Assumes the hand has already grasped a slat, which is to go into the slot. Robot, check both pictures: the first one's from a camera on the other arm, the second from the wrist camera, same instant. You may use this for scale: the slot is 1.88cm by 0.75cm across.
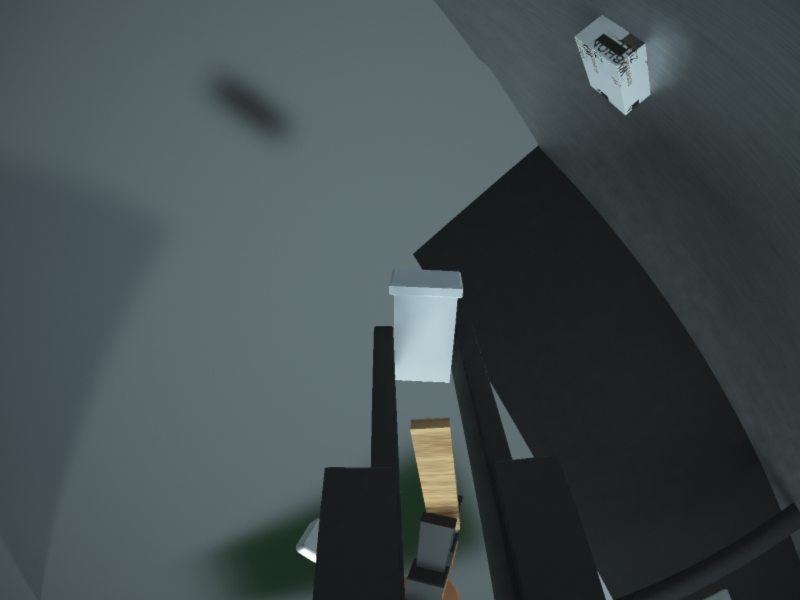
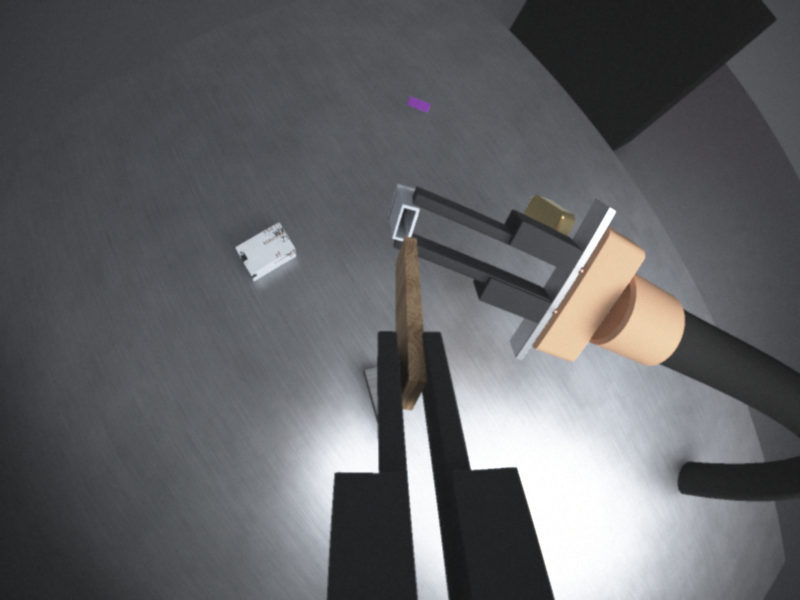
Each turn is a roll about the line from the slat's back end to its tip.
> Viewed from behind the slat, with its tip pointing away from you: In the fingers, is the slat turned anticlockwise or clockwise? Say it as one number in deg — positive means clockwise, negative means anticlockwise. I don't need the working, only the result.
12
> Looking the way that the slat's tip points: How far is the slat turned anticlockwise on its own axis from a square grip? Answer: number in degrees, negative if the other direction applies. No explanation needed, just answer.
-12
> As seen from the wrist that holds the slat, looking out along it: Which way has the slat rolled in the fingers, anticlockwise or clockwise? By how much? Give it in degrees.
Clockwise, 12°
